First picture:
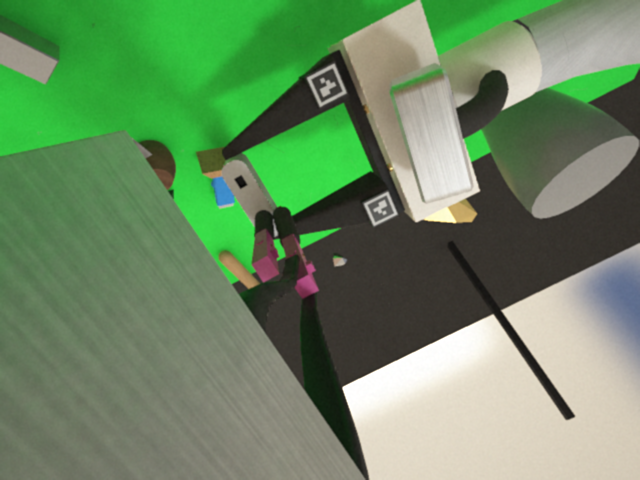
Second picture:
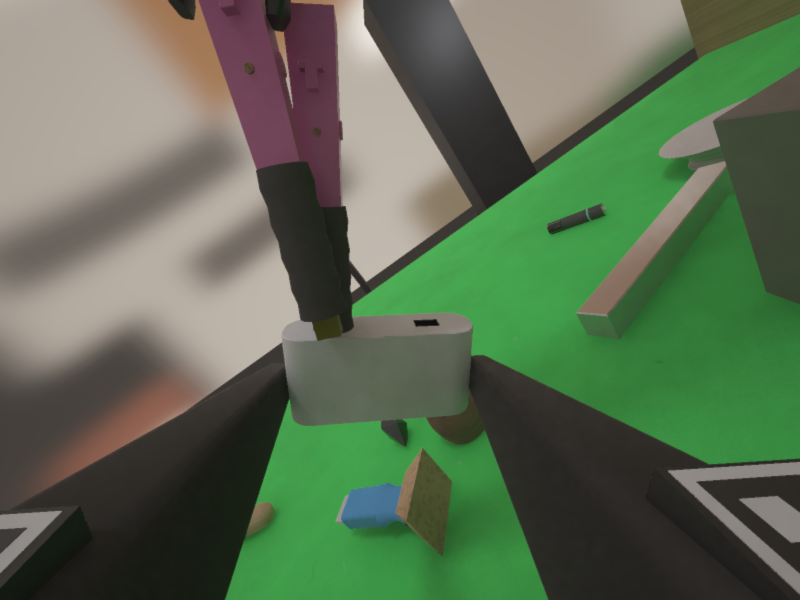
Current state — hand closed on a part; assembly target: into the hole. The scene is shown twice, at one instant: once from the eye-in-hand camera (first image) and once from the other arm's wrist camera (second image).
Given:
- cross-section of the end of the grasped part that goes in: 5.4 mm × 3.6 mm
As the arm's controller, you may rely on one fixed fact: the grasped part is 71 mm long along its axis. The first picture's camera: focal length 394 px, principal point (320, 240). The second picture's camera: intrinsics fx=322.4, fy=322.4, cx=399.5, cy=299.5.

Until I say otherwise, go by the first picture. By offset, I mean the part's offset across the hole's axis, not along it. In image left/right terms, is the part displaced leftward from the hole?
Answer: No

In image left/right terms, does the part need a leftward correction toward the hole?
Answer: Yes

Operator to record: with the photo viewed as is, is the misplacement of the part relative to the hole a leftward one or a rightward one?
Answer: Rightward

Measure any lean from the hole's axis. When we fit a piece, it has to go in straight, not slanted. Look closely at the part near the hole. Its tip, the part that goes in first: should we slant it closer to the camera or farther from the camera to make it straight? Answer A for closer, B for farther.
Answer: B

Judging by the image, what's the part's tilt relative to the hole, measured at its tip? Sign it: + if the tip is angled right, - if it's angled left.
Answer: -6°

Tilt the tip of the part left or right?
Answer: Right

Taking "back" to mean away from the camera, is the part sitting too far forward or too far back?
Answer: too far back

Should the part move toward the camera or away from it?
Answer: toward

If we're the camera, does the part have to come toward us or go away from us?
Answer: toward us
